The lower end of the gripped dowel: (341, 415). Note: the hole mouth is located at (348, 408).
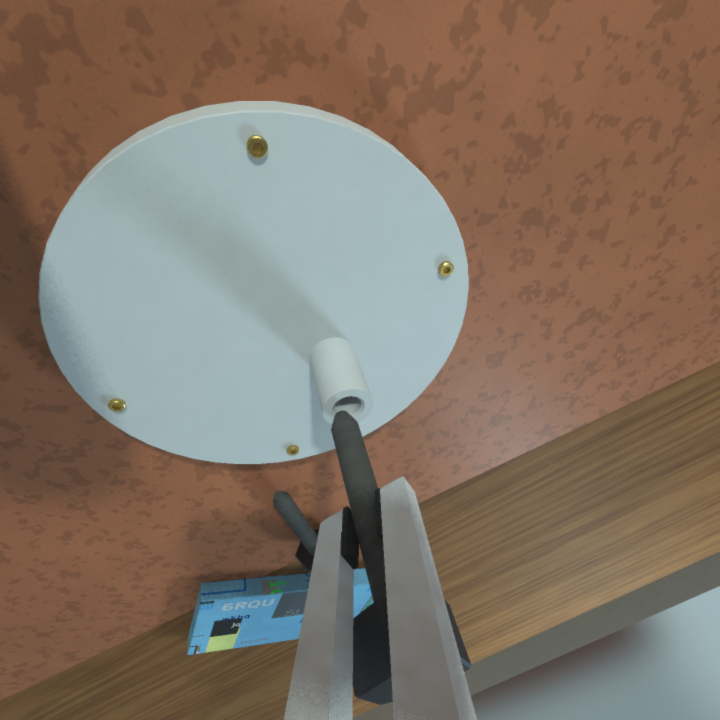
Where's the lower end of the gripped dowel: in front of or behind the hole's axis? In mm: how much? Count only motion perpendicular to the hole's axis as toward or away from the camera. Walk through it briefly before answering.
Tip at (341, 415), hole at (348, 408)
Gap along the axis ≈ 0.2 mm
Pushed straight in, it lands at (341, 414)
Its miss has a component of 4.2 px away from the viewer
Scale that way ≈ 2.17 px/mm
Offset = 4.2 / 2.17 = 1.9 mm
So: Behind, 1.9 mm

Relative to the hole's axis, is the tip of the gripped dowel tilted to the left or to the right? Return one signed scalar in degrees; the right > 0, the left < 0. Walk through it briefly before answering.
Tip at (341, 415)
30 mm back along its center line: (364, 499)
If it were straight, that would be at (365, 499)
The difference has a component of 0.9 px to the left
At about 3.86 px/mm, that's 0.9 / 3.86 = 0.2 mm
Its back end leans asin(0.2 / 30) = 0° that way
So: 0
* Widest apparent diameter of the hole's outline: 28 px
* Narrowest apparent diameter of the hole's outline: 19 px
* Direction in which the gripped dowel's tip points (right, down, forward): [-0.23, -0.64, 0.73]
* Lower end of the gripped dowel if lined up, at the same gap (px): (348, 408)
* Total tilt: 0 deg
